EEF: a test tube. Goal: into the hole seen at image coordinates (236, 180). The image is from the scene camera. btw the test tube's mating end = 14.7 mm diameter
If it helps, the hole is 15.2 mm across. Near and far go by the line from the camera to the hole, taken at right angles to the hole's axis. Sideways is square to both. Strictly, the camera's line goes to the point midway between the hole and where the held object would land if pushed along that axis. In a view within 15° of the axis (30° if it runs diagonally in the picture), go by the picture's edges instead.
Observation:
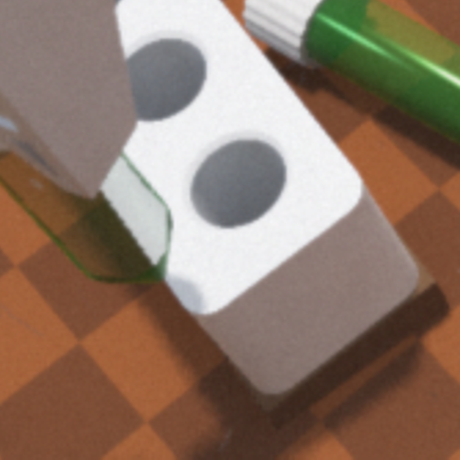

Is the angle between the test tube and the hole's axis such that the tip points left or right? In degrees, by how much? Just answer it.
0°

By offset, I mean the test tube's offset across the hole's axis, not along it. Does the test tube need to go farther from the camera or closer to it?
Farther from the camera, by 7.7 mm.

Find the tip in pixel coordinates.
(155, 272)

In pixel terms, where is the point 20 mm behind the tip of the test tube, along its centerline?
(104, 214)

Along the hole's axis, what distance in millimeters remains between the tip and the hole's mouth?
5.6 mm

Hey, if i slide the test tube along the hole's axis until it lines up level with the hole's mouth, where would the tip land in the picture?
(169, 287)
